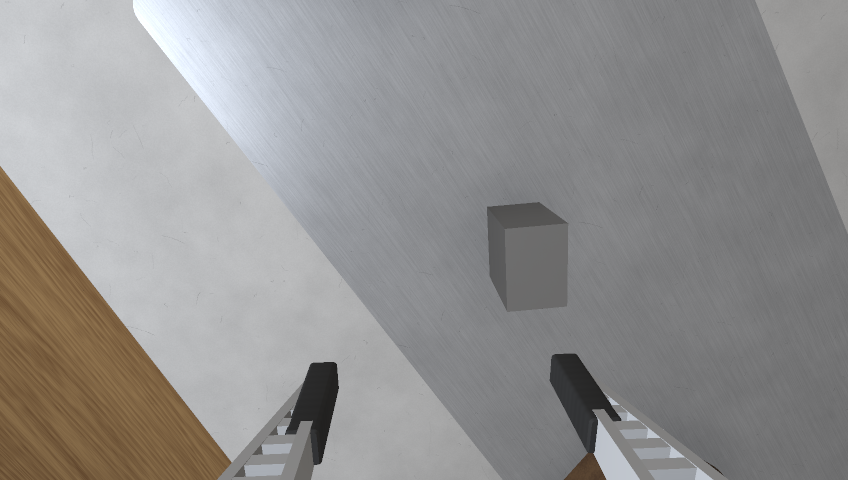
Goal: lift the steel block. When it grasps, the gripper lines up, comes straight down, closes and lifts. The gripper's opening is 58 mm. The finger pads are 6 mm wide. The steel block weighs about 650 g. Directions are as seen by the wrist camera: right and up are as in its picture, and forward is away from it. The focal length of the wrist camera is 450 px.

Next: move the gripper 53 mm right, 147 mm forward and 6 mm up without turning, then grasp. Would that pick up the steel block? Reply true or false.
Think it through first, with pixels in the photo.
Open fingertips: (473, 291) and (569, 288)
Their height above the table: 28 mm
Way in: clear.
The fingers overlap it by 25 mm from their tips.
Width at the pads: 32 mm
Once gripped, the pads press on it head-on.
Weight: about 650 g
Center of mass: (524, 253), 23 mm horizontally from the middle of where it's gripped
The pads can hold that.
Answer: true

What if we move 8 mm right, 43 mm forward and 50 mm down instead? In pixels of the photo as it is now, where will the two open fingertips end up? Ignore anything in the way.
(381, 477) and (537, 470)

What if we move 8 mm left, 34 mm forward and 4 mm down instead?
(335, 357) and (501, 351)
